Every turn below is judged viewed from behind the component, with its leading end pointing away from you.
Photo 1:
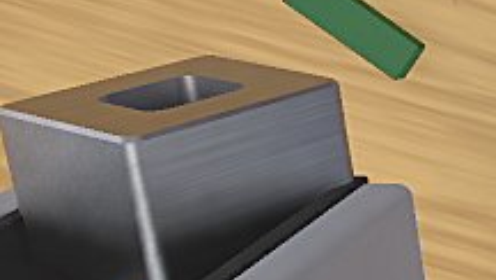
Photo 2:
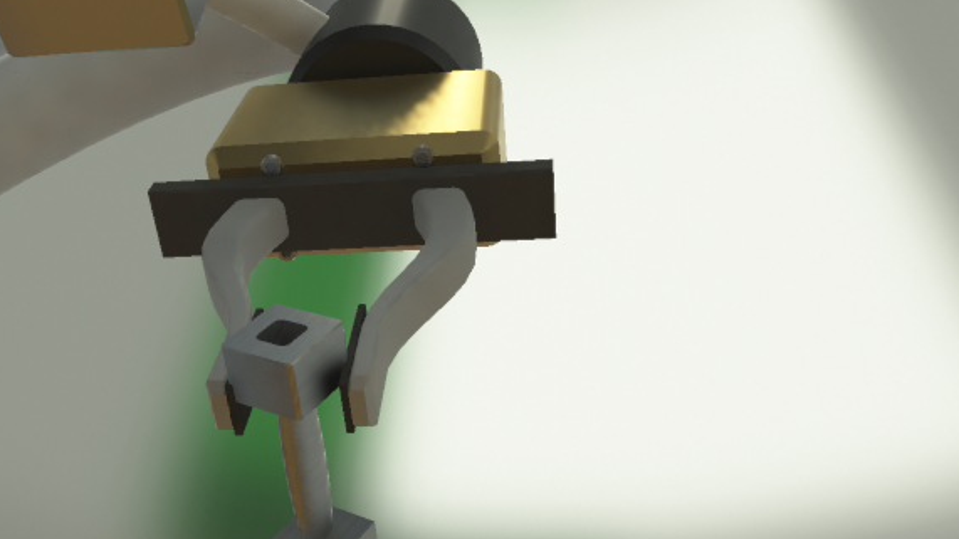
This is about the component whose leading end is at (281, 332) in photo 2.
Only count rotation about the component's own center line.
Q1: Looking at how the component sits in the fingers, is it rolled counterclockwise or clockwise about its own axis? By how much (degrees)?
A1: 27° counterclockwise
